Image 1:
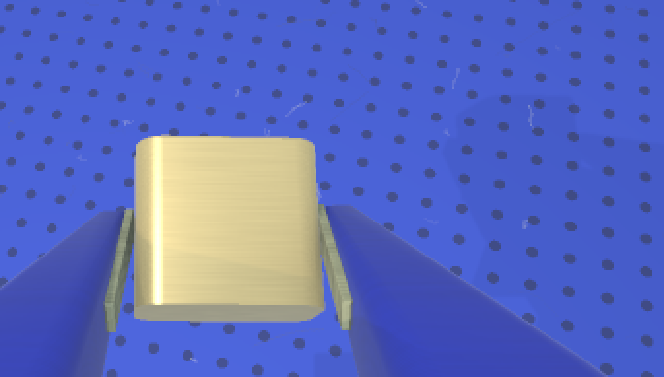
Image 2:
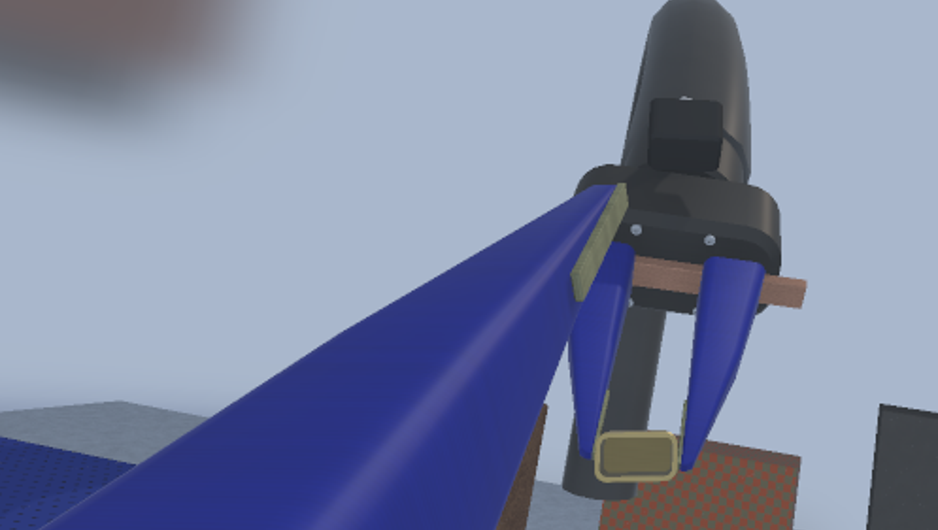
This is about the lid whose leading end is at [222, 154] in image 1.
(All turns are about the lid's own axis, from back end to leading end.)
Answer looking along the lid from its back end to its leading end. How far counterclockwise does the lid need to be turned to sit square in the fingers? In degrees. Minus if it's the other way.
8

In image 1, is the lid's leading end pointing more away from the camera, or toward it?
away

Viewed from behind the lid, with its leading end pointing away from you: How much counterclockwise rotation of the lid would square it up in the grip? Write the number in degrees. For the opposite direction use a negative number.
8

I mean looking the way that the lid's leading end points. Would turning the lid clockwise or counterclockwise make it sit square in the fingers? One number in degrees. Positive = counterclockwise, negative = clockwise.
8
